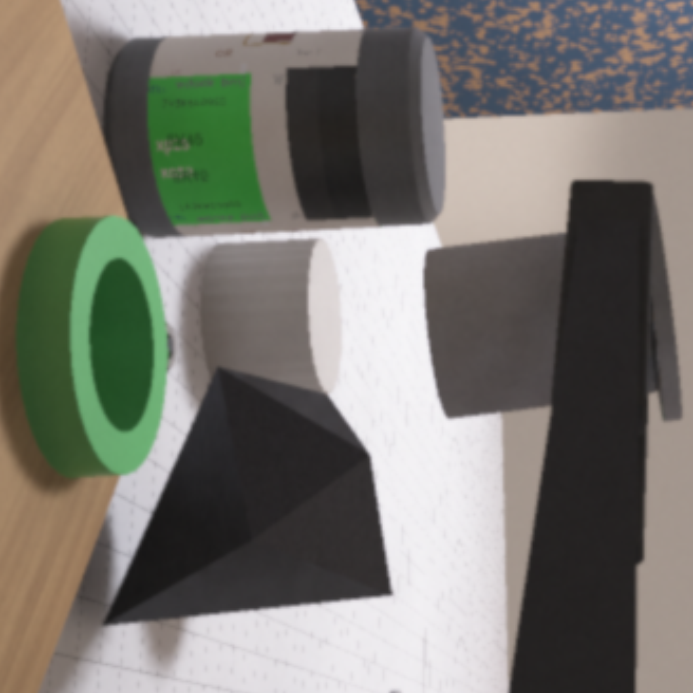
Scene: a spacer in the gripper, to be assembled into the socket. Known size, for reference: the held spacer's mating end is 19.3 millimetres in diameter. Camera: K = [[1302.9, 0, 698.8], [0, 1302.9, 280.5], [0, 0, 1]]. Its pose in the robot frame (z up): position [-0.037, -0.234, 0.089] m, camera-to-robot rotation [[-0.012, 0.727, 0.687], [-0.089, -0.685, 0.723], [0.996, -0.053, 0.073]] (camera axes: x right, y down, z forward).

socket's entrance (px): [123, 344]
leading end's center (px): [438, 334]
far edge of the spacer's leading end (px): [449, 333]
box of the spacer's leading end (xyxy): [422, 249, 453, 419]
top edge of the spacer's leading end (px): [428, 249]
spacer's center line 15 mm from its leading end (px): [572, 317]
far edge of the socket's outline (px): [153, 343]
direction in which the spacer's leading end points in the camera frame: [-0.99, 0.12, -0.07]
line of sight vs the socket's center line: 70°
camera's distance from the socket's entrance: 16.4 cm
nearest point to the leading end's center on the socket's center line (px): [445, 327]
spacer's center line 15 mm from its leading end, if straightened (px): [573, 326]
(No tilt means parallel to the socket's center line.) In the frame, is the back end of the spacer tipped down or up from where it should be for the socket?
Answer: up
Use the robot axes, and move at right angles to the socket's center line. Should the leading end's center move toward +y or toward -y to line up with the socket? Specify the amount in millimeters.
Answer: 5 mm +y
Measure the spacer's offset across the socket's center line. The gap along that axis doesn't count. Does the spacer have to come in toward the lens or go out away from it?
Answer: out
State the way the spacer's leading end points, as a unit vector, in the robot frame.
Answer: [0.05, -0.05, -1.00]
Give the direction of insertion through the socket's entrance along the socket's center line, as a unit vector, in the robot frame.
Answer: [0.00, 0.00, -1.00]
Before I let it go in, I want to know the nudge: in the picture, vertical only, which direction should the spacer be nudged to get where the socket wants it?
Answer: Up
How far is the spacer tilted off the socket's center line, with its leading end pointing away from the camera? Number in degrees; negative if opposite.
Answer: 0
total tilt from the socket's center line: 4°
